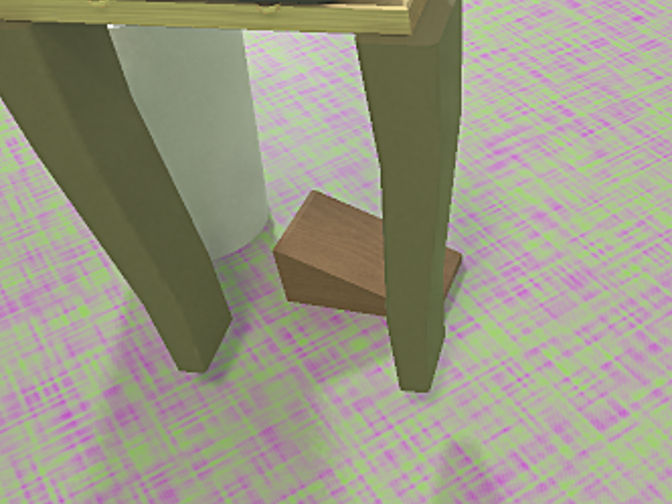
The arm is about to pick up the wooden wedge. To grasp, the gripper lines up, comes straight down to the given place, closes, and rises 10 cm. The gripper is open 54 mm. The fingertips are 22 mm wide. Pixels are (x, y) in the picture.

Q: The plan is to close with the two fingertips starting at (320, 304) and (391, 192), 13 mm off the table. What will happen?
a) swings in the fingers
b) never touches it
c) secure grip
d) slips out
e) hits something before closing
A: c
